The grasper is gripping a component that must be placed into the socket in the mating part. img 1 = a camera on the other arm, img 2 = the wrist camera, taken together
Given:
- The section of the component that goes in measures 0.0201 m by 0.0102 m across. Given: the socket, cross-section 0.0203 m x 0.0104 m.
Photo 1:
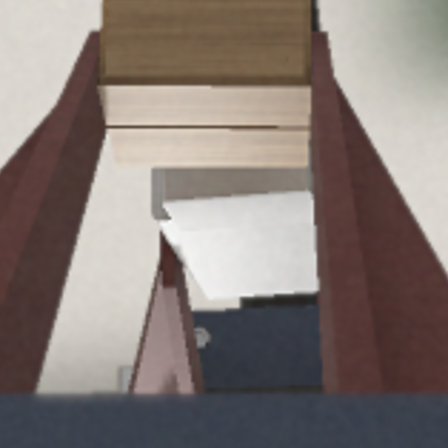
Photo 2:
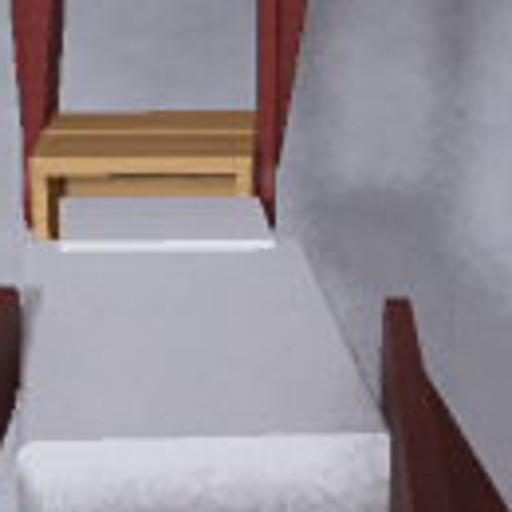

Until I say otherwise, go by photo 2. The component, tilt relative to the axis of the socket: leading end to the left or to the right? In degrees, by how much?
8° left
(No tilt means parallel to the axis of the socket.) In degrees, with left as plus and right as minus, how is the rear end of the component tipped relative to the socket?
-8°
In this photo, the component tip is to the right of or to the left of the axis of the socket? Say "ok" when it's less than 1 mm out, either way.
Right
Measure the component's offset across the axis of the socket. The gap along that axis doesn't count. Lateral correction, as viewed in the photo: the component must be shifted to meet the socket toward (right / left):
Left
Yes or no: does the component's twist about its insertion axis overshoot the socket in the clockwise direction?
Yes
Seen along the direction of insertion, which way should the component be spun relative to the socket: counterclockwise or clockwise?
It should be spun counterclockwise.
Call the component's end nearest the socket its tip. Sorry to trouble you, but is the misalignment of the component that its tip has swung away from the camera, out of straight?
No
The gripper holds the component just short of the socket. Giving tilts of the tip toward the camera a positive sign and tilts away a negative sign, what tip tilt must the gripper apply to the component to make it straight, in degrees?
-2°
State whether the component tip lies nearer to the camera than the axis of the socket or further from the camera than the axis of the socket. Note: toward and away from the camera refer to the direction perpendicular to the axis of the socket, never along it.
Nearer
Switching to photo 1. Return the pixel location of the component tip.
[234, 160]
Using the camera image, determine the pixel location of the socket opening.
[213, 116]
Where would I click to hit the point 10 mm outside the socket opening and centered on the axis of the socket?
[215, 147]
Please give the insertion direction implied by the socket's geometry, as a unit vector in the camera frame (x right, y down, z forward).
[0.02, -0.44, -0.90]
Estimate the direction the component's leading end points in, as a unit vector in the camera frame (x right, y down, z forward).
[-0.12, -0.37, -0.92]
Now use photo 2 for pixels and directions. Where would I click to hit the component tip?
[157, 242]
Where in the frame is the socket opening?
[142, 221]
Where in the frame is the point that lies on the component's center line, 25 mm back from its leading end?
[176, 333]
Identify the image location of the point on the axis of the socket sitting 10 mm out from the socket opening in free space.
[135, 246]
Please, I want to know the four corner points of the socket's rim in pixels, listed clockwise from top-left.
[45, 174], [236, 173], [238, 267], [49, 268]
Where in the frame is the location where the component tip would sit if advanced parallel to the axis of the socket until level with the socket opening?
[165, 211]
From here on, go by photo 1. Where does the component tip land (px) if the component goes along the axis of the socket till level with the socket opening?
[232, 124]
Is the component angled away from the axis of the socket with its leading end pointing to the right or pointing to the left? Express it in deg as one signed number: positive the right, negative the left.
-8
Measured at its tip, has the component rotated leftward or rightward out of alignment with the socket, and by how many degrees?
Leftward, 8°
